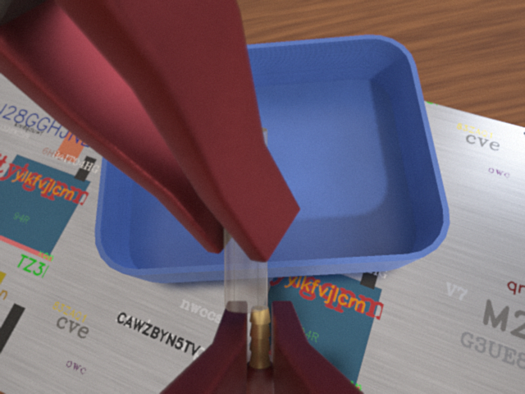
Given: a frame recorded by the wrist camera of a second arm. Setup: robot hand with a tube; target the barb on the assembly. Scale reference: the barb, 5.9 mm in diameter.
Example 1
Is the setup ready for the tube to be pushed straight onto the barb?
No. Move the tube 3.7 mm right and 4.4 mm away from the camera. Then guide it straight on.
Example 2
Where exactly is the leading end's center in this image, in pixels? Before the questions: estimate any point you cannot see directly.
(246, 306)
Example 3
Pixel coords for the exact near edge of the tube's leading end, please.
(245, 313)
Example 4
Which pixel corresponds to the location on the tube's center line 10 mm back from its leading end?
(246, 268)
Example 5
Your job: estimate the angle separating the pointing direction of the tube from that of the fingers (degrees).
44.3
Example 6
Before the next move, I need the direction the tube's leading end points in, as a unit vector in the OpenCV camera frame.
[0.00, 1.00, 0.01]
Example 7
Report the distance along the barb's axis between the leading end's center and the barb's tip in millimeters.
1.6 mm
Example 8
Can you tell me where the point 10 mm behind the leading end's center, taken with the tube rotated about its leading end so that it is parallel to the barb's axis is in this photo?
(246, 268)
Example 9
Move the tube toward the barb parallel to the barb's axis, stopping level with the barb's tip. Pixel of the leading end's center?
(246, 312)
